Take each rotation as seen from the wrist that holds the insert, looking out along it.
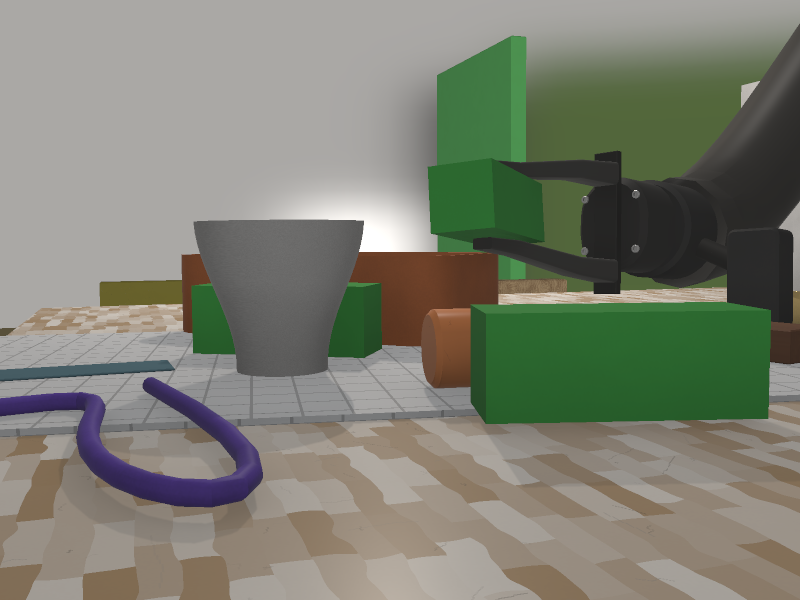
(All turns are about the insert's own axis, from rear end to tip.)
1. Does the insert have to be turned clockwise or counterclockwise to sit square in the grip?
Counterclockwise
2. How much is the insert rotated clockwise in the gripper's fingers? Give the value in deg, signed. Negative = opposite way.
4
